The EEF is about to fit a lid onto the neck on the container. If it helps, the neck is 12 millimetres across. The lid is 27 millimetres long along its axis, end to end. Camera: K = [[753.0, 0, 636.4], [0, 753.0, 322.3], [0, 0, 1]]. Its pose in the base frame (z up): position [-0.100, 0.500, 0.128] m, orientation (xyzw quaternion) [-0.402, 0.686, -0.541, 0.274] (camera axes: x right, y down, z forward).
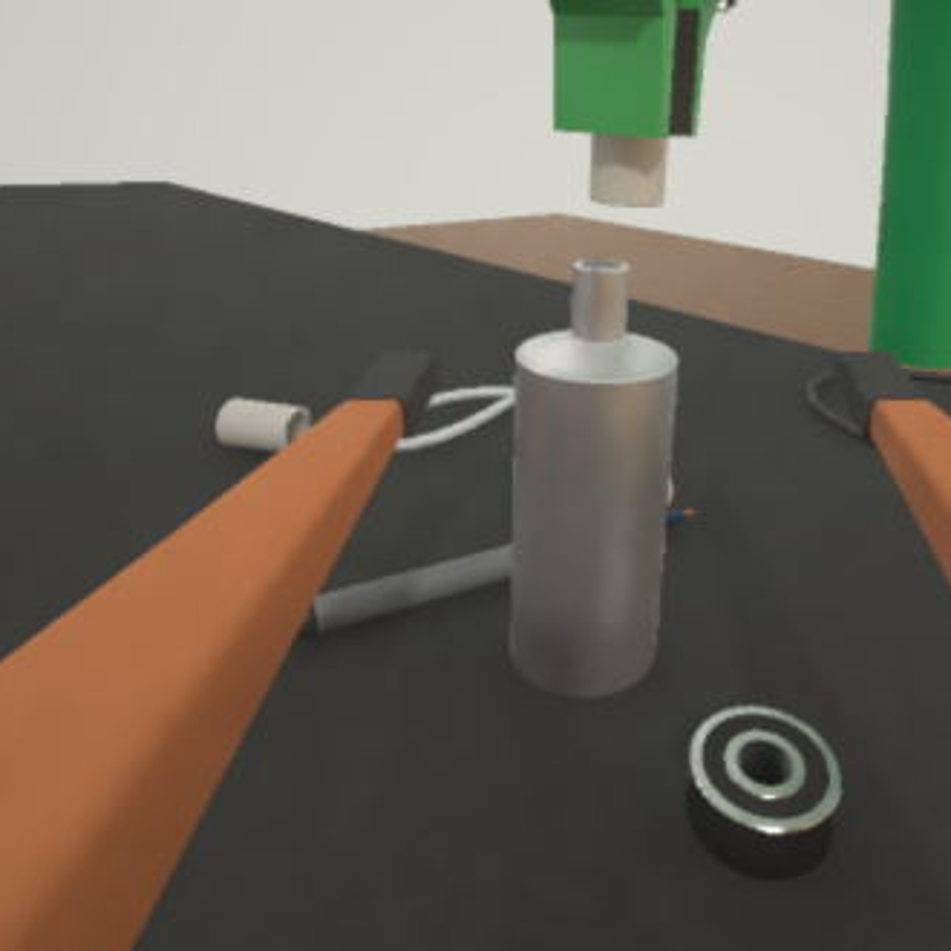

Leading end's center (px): [626, 202]
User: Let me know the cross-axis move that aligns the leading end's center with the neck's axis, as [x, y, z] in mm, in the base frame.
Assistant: [-6.9, 9.6, 0.0]
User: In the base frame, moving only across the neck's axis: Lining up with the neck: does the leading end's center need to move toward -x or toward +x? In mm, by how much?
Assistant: 6.9 mm -x
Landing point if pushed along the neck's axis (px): [623, 257]
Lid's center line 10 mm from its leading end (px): [629, 157]
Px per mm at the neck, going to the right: 4.6
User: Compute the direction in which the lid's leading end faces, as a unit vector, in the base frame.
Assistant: [0.00, 0.00, -1.00]
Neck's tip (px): [601, 265]
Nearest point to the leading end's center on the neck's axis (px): [604, 207]
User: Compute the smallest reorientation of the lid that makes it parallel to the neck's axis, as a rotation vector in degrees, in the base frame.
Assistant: [0, 0, 0]
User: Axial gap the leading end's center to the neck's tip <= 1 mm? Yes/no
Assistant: No
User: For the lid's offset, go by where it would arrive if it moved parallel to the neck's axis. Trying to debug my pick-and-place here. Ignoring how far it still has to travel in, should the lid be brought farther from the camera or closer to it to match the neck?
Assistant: Closer
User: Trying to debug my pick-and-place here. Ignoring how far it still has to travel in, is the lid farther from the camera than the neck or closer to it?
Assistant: Farther
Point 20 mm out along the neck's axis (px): [606, 171]
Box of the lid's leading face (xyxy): [588, 198, 664, 207]
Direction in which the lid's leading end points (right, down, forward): [-0.06, 0.96, 0.26]
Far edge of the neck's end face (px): [602, 260]
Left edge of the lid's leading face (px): [588, 200]
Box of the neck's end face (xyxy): [574, 259, 629, 270]
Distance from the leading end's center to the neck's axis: 11.9 mm
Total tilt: 0.0°
